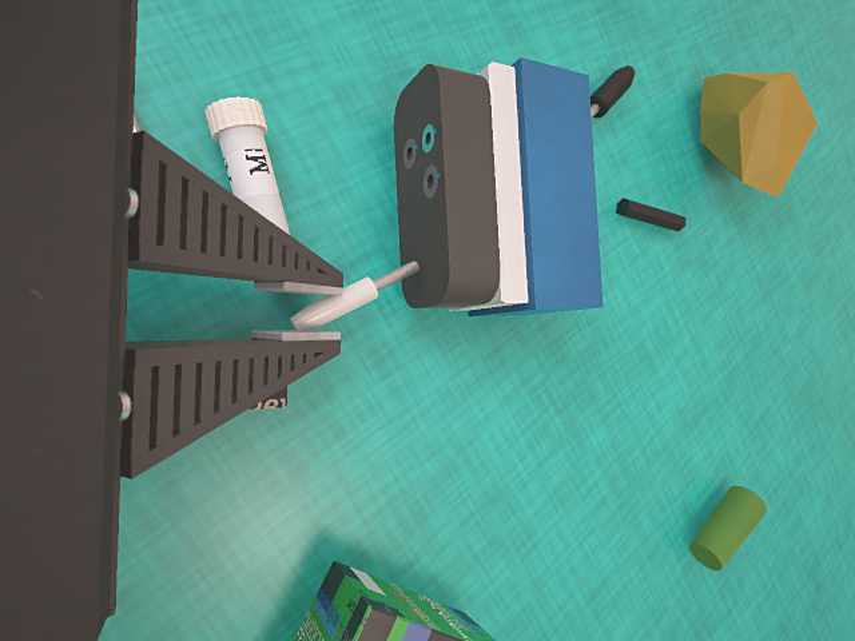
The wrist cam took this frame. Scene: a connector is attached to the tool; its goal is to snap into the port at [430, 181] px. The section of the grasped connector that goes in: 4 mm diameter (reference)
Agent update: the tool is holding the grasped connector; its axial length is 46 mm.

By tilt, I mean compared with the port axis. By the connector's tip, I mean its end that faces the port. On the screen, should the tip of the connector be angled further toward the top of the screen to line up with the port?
No
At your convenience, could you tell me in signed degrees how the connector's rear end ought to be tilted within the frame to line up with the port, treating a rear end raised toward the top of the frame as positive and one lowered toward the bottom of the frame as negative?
+24°
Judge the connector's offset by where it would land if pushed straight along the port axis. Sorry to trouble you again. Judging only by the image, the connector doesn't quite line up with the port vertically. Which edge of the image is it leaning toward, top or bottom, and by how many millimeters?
Bottom, 27 mm
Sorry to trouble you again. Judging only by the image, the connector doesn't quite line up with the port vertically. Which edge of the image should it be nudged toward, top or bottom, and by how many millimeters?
Top, 27 mm
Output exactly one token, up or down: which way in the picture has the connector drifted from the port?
down
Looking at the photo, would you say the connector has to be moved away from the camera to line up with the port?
No
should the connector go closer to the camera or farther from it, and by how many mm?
closer to the camera, 2 mm
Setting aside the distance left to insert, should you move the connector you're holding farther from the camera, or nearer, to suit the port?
Nearer
